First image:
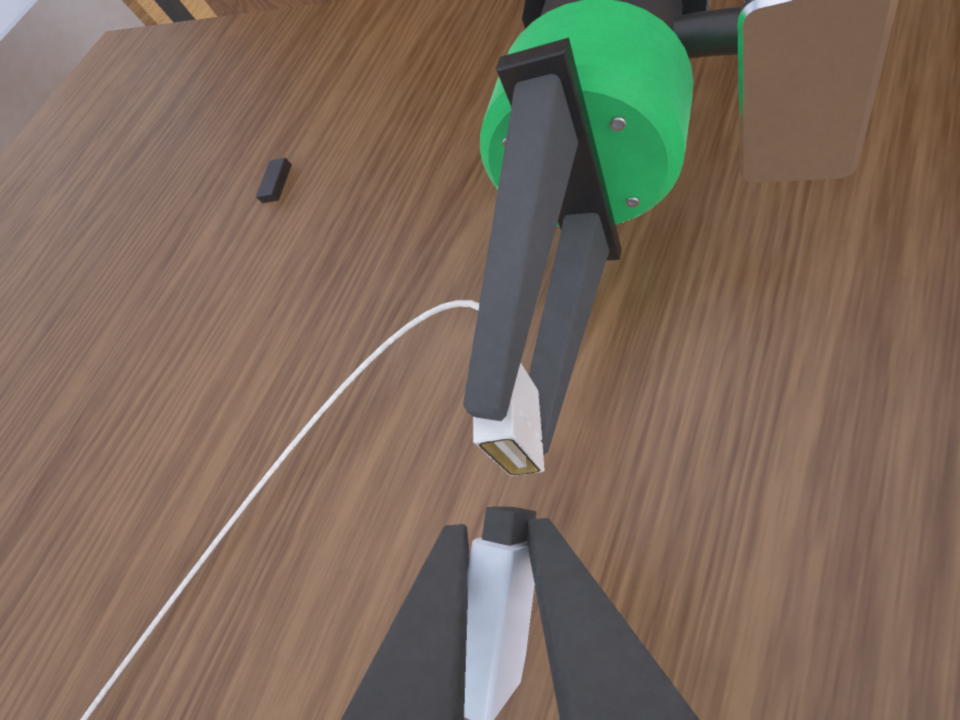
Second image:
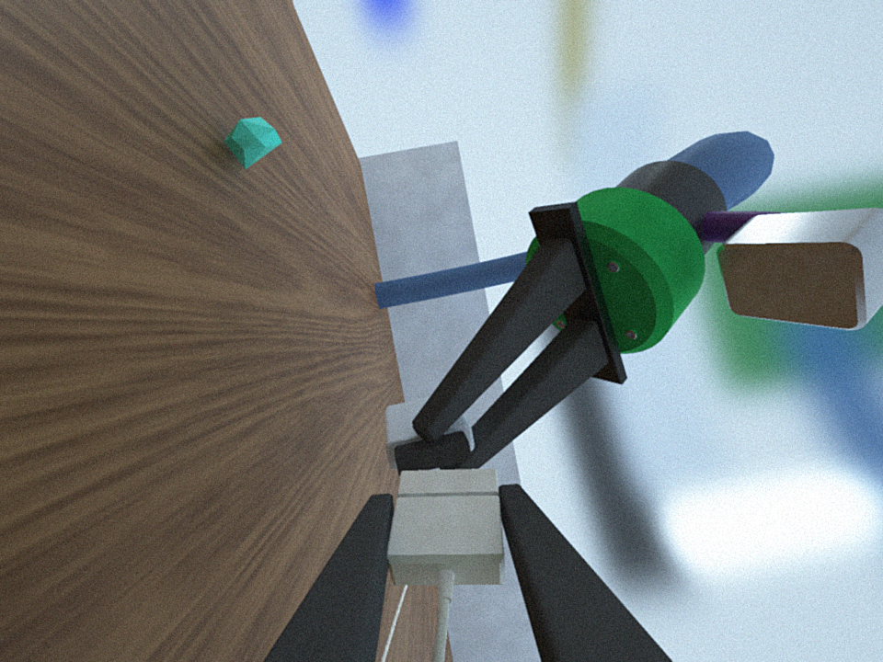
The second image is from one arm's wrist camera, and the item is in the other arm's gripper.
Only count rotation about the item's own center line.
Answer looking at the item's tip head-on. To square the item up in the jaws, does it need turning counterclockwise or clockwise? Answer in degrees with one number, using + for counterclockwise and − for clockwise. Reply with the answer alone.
+18.1
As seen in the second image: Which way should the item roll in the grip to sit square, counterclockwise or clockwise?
counterclockwise
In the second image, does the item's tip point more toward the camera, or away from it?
toward
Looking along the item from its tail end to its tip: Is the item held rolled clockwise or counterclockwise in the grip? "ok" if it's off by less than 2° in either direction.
counterclockwise
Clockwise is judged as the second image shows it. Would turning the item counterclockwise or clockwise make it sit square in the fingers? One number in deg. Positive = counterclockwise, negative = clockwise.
+18.1
